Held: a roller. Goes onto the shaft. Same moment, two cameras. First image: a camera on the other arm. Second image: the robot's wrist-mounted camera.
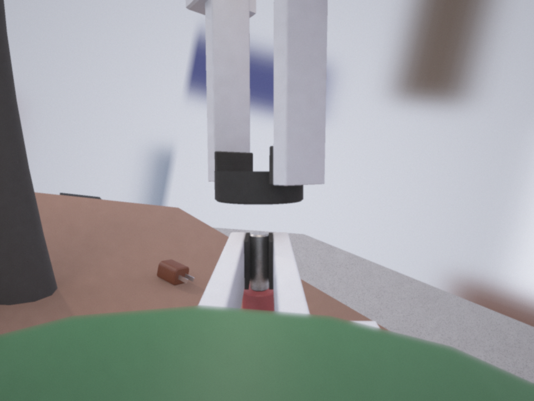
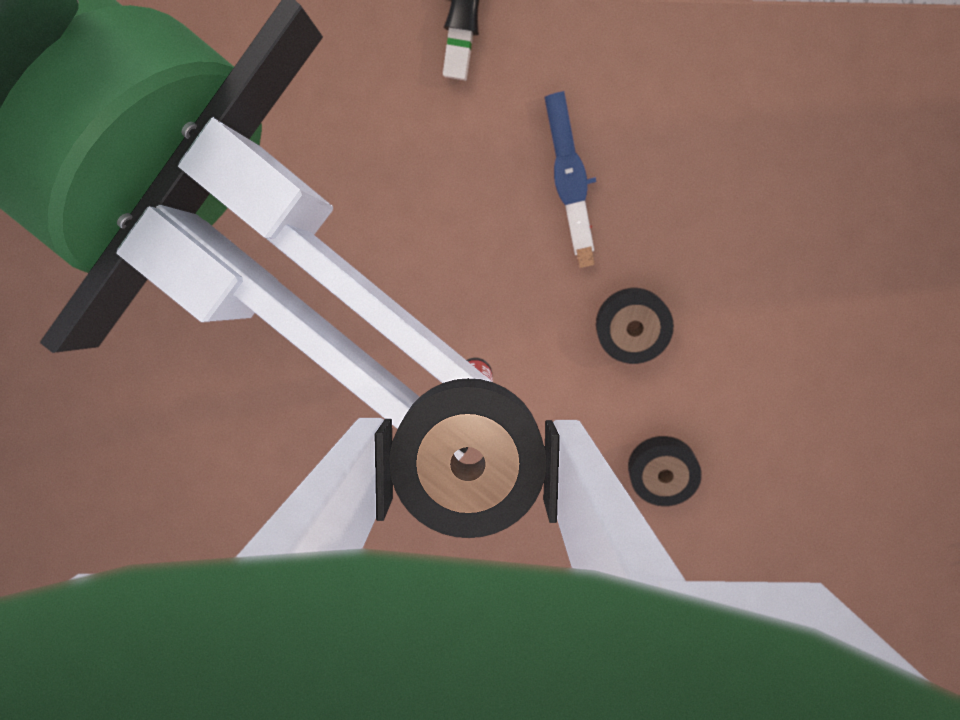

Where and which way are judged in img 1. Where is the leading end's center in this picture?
x=259, y=200
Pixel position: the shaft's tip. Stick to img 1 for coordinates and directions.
x=259, y=233
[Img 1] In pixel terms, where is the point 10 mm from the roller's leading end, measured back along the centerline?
x=259, y=178
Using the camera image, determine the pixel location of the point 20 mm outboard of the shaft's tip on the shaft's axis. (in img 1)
x=259, y=190
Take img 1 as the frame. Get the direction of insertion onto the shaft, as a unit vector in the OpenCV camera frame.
[0.00, 1.00, 0.10]
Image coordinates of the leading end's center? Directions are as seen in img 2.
x=469, y=448
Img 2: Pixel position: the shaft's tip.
x=470, y=433
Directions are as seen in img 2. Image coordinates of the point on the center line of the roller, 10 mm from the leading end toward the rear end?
x=468, y=460
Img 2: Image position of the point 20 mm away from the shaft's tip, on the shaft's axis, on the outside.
x=468, y=453
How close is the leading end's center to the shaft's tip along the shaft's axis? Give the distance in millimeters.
15.4 mm
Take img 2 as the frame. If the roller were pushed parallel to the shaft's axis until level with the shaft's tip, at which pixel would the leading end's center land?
x=470, y=433
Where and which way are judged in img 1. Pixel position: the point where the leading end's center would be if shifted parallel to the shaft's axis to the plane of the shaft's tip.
x=259, y=233
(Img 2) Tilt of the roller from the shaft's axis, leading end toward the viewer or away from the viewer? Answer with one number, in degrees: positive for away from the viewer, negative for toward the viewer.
0.0
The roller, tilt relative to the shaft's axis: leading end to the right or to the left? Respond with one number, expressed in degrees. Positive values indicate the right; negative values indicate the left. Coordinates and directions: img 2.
0.0
